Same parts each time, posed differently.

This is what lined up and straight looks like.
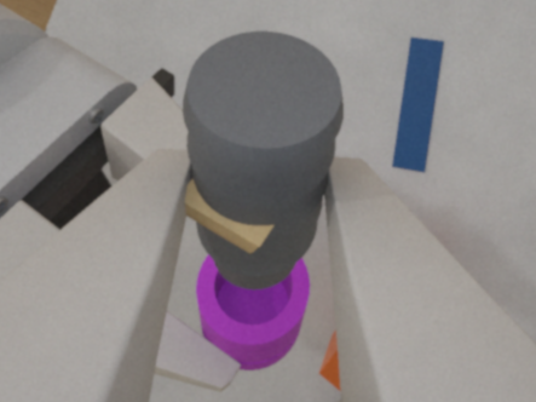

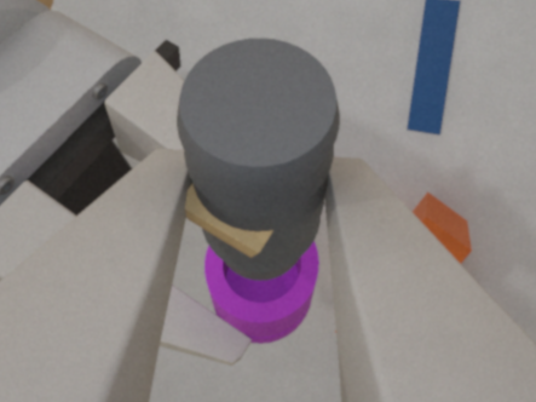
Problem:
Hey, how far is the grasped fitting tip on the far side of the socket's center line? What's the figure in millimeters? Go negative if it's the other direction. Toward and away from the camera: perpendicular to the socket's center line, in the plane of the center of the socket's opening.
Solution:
0.0
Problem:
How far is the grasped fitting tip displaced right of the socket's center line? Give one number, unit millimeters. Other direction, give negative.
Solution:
0.0

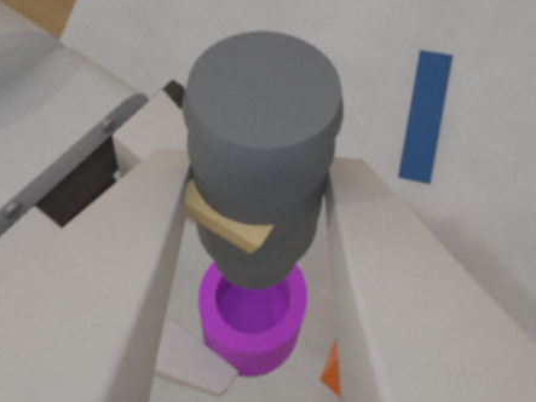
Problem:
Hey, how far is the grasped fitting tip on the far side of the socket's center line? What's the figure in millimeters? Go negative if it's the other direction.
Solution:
0.0
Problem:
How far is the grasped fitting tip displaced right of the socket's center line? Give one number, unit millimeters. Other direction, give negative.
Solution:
-0.1

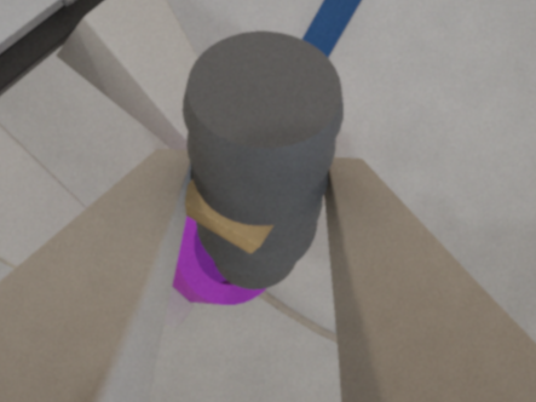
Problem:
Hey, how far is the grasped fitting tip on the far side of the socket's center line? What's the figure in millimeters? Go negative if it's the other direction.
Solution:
-0.3
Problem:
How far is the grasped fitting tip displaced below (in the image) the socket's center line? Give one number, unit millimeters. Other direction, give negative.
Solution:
1.9

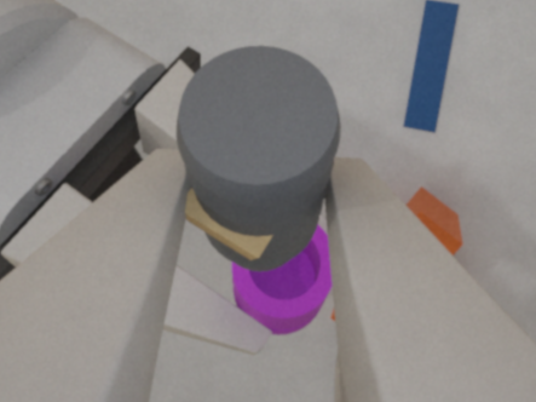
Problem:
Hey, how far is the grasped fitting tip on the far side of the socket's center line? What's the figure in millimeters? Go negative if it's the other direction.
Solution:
-1.5
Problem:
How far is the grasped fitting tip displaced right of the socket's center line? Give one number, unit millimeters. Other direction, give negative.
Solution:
-6.6

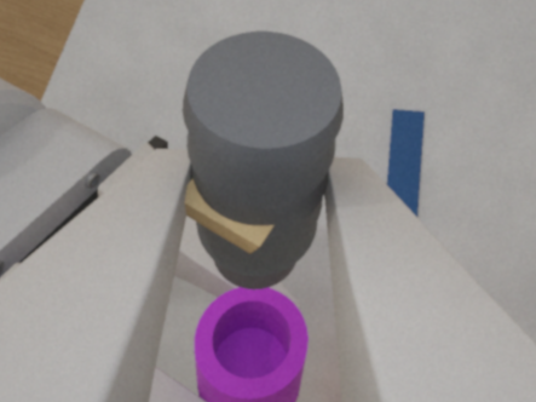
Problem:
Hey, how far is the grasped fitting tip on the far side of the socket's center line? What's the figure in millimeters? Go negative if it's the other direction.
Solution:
4.8

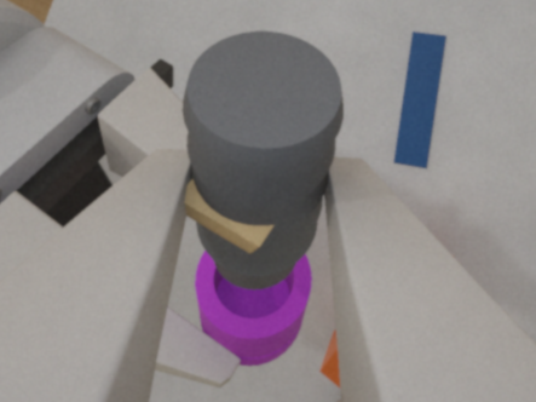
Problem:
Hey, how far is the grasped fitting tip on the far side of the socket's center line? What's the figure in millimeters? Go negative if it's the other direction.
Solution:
0.0
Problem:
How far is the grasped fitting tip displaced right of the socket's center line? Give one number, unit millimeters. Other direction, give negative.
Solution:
0.0

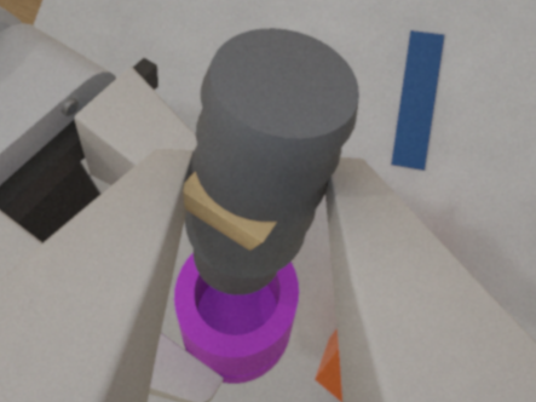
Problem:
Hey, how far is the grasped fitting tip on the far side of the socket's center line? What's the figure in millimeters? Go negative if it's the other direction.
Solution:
3.8
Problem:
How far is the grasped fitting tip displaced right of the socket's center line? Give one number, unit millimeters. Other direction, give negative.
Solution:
0.0
